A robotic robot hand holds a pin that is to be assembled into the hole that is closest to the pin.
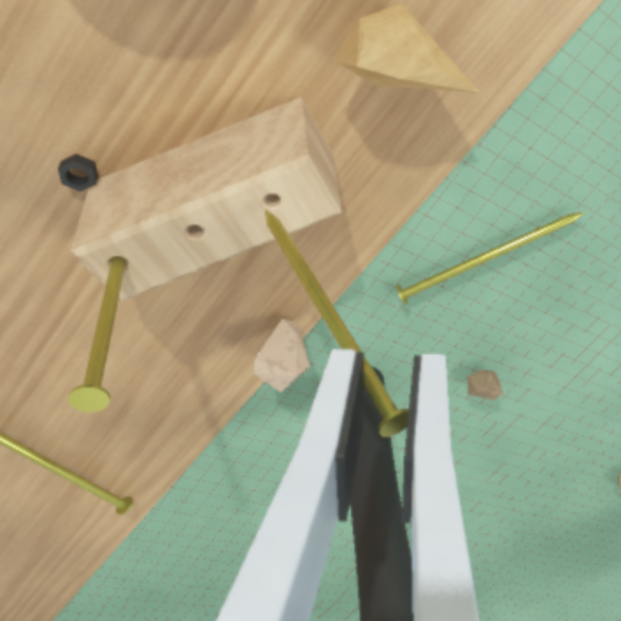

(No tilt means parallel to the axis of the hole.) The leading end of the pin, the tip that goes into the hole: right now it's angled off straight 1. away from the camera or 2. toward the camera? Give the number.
2
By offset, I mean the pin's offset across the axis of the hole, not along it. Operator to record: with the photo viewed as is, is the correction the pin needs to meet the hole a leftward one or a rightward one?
Rightward
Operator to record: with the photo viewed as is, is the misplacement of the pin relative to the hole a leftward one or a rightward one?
Leftward
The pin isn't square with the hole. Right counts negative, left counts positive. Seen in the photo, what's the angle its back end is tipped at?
-20°
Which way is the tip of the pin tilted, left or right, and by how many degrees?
Left, 20 degrees
